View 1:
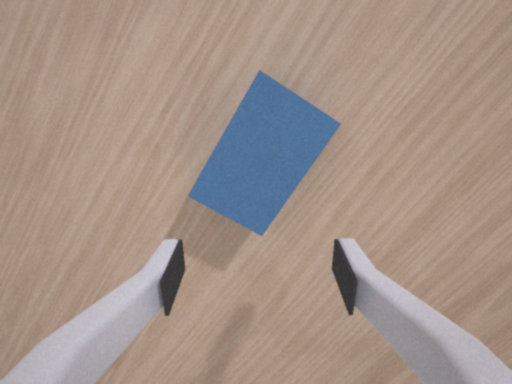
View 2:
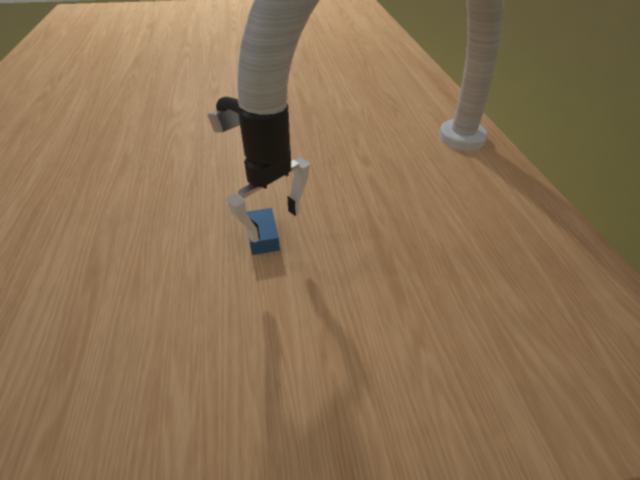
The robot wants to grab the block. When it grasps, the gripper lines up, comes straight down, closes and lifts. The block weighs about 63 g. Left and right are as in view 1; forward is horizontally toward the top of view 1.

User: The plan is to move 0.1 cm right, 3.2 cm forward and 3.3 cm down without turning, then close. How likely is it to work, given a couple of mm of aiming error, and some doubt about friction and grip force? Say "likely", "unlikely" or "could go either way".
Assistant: likely

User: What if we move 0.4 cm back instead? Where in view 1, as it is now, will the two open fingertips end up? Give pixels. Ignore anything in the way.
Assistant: [185, 263] and [331, 262]

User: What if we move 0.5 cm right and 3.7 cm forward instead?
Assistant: [188, 169] and [354, 168]

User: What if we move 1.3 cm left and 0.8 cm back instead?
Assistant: [154, 269] and [299, 269]

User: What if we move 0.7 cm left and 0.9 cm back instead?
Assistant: [168, 272] and [313, 271]

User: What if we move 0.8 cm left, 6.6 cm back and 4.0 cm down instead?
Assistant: [193, 310] and [294, 309]

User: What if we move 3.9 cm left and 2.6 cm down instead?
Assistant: [116, 224] and [241, 224]
